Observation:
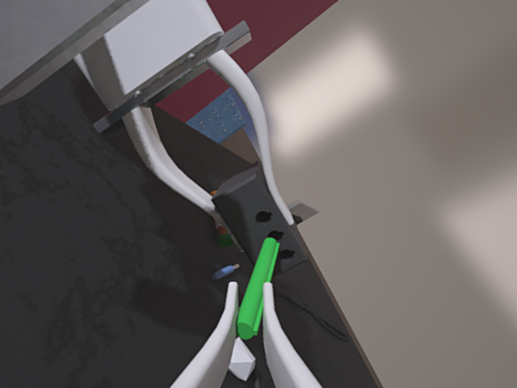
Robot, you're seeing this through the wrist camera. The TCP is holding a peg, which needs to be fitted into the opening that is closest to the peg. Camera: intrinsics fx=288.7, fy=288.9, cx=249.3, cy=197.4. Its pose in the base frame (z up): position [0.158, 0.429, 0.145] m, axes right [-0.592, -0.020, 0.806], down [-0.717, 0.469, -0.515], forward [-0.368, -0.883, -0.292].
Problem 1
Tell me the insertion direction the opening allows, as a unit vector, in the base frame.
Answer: [-0.21, -0.97, -0.12]

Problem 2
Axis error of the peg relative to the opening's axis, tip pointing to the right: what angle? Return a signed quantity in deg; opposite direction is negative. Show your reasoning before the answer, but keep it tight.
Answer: Tip at (270, 243)
50 mm back along its center line: (251, 303)
If it were straight, that would be at (273, 293)
The difference has a component of 22.3 px to the left
At about 2.43 px/mm, that's 22.3 / 2.43 = 9.2 mm
Its tail end leans asin(9.2 / 50) = 11° that way, so its tip points to the right
=> 11

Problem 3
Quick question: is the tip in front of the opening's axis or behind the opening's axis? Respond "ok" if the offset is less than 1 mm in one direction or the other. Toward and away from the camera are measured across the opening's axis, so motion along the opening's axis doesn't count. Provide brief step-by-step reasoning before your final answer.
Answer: Tip at (270, 243), opening at (274, 237)
Gap along the axis ≈ 1.4 mm
Pushed straight in, it lands at (270, 242)
Its miss has a component of 4.9 px away from the viewer
Scale that way ≈ 1.62 px/mm
Offset = 4.9 / 1.62 = 3.0 mm
=> Behind

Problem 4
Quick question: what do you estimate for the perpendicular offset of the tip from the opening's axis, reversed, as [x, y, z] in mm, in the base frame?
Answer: [1.1, -0.7, 3.9]

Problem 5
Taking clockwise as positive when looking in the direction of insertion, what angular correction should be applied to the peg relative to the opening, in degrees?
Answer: -31°

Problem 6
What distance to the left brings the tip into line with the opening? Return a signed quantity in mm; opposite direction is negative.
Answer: -2.8

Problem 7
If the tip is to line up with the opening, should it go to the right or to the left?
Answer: Right

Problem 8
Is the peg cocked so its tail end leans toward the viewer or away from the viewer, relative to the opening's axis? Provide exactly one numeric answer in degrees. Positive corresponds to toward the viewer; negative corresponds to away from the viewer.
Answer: -6

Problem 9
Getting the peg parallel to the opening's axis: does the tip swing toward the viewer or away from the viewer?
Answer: Away

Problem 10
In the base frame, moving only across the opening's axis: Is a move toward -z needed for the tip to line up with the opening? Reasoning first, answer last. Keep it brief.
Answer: Move to the right ≈ 2.8 mm, along [-0.51, 0.01, 0.86]
Move away from the viewer ≈ -3.0 mm, along [-0.83, 0.24, -0.50]
z: 2.8 × 0.86 + -3.0 × -0.5 = 3.9 mm
=> No
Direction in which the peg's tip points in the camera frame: [0.22, -0.35, 0.91]
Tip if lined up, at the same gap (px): (274, 238)
